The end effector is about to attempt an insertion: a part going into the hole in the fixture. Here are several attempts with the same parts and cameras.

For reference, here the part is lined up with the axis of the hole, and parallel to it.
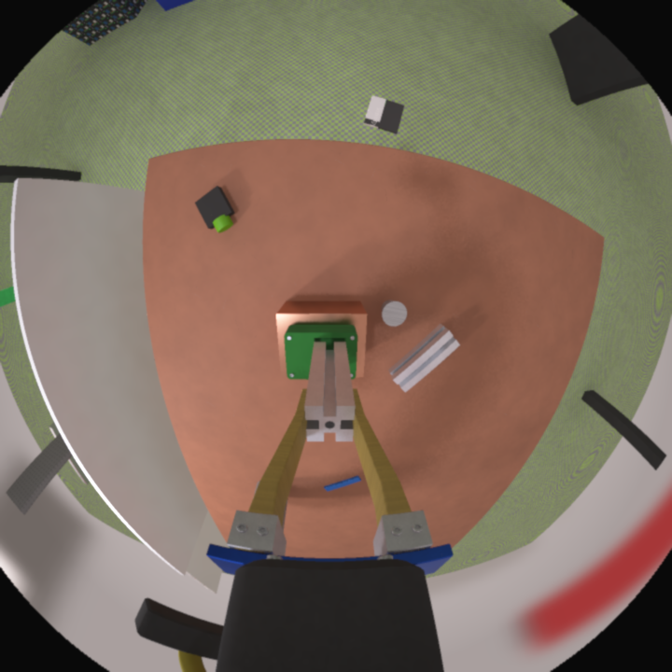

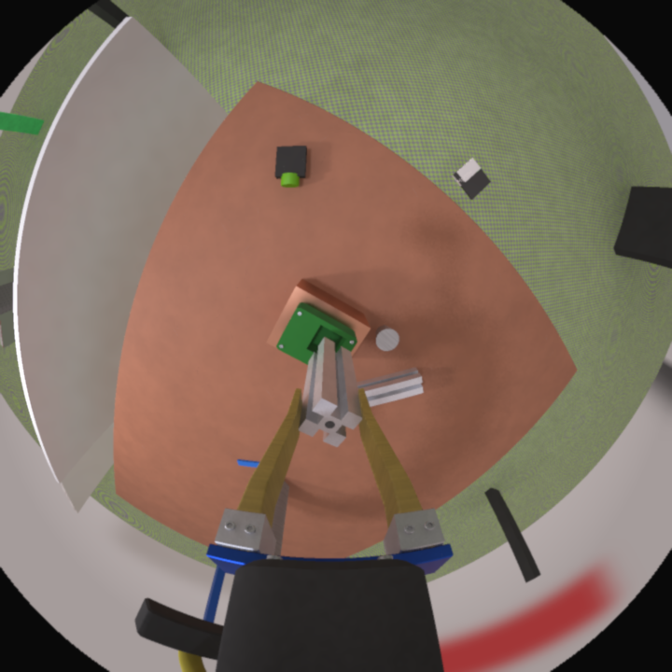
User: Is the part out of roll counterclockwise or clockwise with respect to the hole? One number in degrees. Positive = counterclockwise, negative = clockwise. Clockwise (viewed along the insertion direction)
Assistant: -1.4
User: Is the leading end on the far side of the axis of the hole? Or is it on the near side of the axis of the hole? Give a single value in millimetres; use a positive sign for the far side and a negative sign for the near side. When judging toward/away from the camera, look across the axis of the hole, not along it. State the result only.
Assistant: 3.3
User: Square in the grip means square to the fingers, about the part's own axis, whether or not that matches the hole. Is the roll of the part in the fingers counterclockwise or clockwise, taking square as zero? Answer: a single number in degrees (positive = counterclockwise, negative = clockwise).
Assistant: -31.5
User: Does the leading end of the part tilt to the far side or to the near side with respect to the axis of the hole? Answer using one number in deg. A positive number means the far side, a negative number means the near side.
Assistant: 0.3
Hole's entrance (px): (326, 344)
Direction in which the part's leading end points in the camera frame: [0.00, -0.34, 0.94]
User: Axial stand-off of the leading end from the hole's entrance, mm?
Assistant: Unclear at this size: roughly 4 to 32 mm. A closer look would settle it.

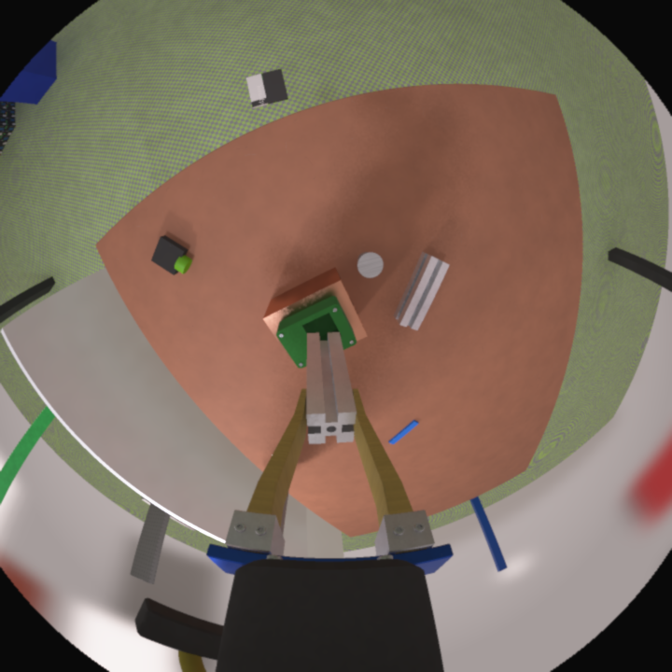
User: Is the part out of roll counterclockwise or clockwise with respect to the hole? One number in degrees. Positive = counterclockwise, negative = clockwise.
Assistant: -26.0
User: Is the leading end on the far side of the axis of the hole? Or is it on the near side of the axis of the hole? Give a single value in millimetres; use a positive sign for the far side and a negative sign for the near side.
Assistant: 2.6
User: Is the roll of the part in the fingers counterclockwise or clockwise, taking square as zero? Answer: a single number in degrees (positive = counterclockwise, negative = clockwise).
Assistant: -0.3
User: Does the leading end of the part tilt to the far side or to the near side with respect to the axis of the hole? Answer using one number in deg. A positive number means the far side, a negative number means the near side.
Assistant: 0.0
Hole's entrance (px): (322, 331)
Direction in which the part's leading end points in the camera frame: [-0.07, -0.47, 0.88]
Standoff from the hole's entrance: 26.9 mm

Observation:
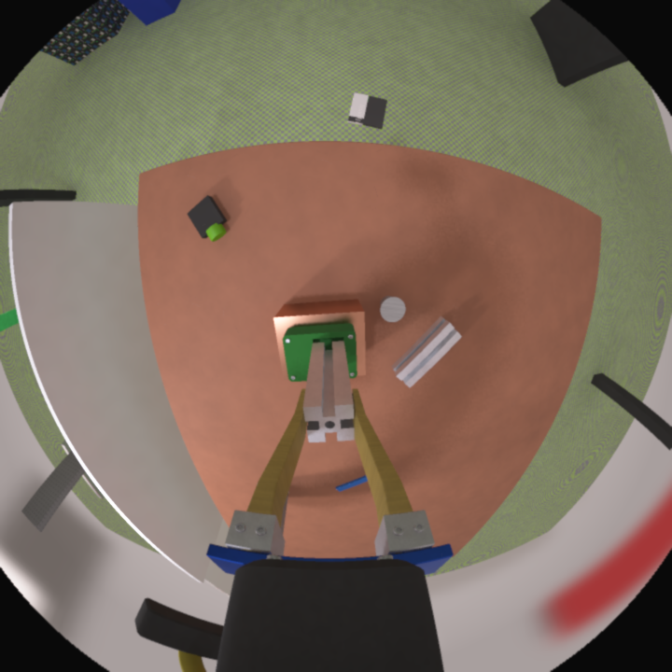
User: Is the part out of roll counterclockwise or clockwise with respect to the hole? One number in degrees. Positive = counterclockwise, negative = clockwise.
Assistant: 0.0
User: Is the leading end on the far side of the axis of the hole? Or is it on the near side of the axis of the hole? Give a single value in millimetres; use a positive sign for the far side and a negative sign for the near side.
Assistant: 0.2
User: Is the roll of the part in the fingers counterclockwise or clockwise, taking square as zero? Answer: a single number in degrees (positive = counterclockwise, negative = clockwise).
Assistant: 4.1
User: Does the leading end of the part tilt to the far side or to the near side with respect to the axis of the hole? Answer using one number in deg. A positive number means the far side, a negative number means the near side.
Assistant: 0.0
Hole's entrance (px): (329, 352)
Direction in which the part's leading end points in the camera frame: [-0.01, -0.34, 0.94]
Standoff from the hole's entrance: 8.3 mm

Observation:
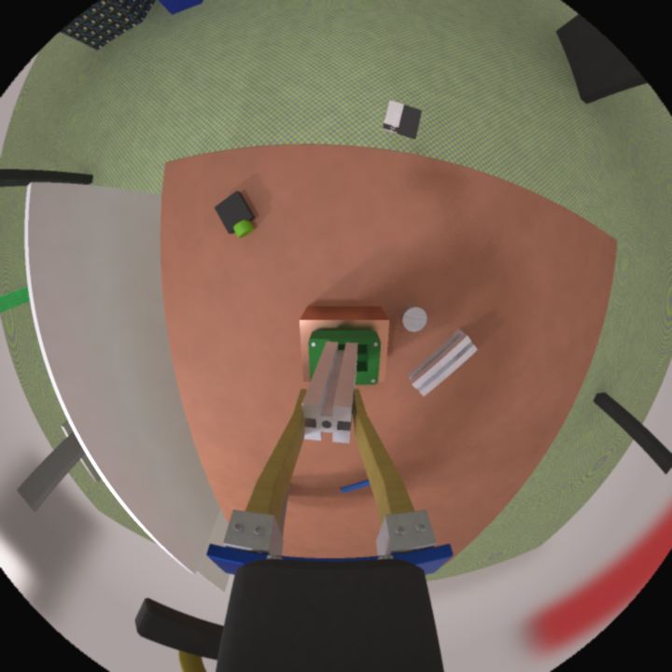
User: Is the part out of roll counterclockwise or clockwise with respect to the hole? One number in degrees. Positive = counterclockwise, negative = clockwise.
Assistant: -0.8
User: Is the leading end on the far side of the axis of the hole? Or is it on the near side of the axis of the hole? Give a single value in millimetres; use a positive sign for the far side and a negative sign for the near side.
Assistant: -7.4
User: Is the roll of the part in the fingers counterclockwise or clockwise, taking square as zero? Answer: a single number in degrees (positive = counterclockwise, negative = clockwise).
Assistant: 0.0
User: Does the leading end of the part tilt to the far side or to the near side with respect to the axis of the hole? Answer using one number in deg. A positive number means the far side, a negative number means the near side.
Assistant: 0.5
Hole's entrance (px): (353, 358)
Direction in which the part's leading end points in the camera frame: [0.13, -0.33, 0.93]
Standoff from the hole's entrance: 10.1 mm

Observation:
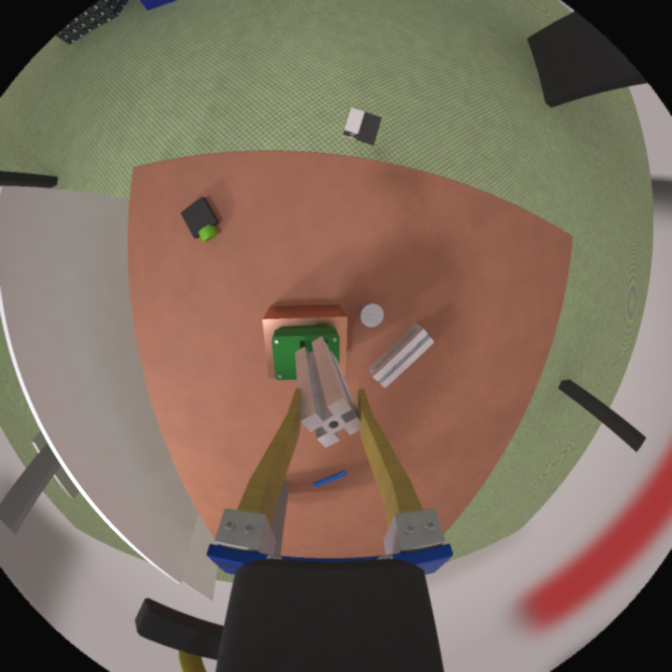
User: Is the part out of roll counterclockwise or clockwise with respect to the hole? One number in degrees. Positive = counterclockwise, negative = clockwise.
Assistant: 30.5
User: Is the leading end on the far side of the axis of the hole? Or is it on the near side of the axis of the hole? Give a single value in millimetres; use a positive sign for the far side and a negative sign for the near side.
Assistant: -9.8
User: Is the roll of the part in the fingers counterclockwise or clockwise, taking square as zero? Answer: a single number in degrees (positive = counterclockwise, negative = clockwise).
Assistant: 30.5
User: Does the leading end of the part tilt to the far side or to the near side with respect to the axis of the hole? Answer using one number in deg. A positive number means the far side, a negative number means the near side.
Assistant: -0.5
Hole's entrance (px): (314, 353)
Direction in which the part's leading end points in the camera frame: [-0.15, -0.34, 0.93]
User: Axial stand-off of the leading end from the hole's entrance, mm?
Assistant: Unclear at this size: roughly 7 to 36 mm. A closer look would settle it.
